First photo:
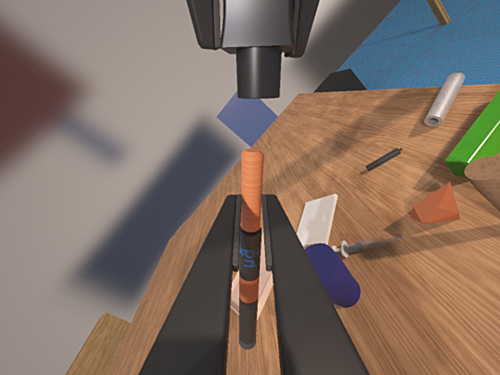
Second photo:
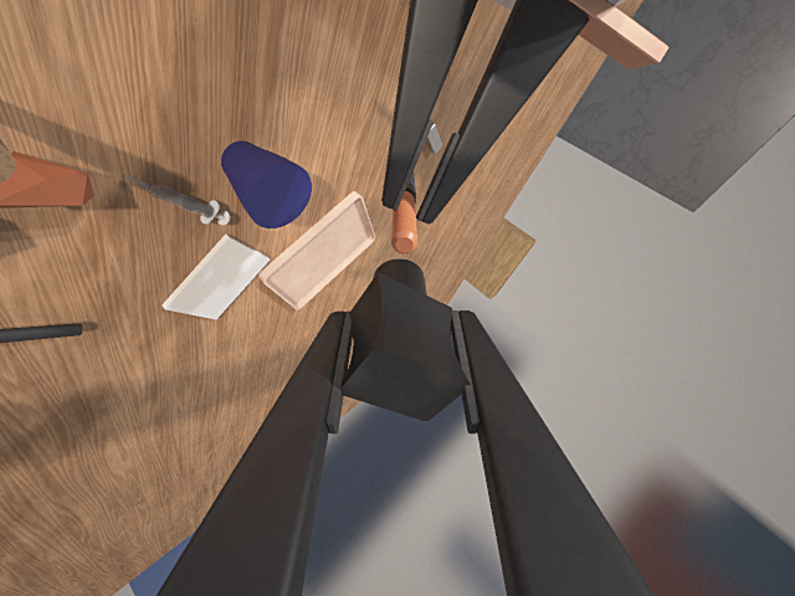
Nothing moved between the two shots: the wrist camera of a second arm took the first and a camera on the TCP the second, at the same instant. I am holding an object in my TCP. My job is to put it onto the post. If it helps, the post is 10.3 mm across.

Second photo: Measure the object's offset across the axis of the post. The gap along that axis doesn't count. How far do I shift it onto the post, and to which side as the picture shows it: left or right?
2 mm to the right
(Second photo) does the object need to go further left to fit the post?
no
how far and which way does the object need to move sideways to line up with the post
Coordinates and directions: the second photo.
2 mm right
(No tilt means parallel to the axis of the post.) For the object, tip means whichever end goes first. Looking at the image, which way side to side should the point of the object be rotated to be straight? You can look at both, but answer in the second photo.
Right
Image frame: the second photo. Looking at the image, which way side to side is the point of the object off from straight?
Left
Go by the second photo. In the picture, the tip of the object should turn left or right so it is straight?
right
